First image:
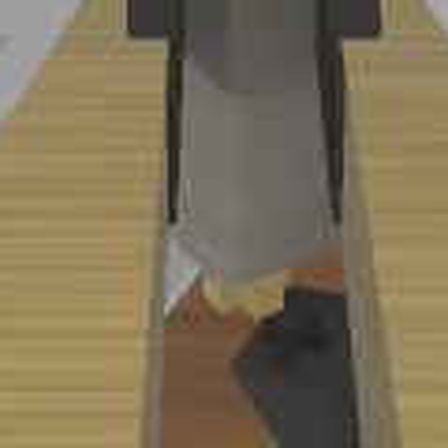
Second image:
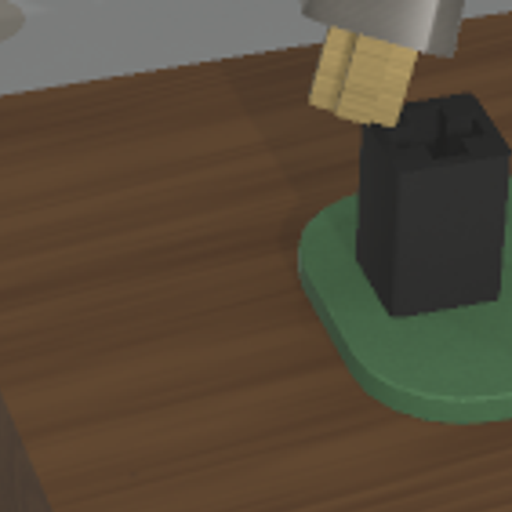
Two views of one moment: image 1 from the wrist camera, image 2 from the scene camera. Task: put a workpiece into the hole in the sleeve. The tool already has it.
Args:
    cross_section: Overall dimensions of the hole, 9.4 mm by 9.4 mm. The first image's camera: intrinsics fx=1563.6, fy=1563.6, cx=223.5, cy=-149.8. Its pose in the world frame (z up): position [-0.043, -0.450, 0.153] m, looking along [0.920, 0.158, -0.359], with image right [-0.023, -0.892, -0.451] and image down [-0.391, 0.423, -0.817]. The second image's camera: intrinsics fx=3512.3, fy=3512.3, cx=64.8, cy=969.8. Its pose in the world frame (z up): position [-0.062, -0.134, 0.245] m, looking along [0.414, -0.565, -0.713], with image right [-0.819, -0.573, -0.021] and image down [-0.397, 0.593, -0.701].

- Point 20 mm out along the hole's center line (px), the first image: [213, 195]
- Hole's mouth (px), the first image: [298, 334]
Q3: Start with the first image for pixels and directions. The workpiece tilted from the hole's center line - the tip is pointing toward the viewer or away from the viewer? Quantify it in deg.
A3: 9.9 deg away
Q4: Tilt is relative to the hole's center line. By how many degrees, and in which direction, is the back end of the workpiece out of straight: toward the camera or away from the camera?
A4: 9.9°, toward the camera
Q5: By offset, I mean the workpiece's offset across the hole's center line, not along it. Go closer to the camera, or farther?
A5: Closer.
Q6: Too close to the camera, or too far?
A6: Too far.
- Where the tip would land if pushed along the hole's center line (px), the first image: [255, 305]
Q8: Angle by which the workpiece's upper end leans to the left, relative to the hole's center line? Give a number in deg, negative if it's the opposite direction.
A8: -25.1
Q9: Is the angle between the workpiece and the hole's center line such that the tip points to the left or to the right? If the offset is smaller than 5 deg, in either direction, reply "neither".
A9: Left
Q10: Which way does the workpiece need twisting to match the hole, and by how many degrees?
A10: Counterclockwise, 20.5°
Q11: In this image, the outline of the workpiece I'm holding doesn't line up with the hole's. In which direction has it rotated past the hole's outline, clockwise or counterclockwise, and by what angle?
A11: Clockwise, 20.5°.
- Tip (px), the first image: [247, 291]
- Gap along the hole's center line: 0.2 cm
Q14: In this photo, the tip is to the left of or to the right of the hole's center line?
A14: Left
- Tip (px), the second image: [351, 113]
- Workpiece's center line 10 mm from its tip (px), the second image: [379, 15]
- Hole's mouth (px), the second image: [436, 132]
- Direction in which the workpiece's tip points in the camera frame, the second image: [-0.26, 0.88, 0.39]
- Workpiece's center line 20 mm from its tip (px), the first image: [248, 140]
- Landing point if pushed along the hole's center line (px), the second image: [350, 131]
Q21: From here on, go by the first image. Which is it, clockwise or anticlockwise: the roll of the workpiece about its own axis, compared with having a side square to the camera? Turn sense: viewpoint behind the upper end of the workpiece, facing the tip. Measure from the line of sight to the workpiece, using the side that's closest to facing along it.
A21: Anticlockwise
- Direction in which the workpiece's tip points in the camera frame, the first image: [0.00, 0.91, 0.41]
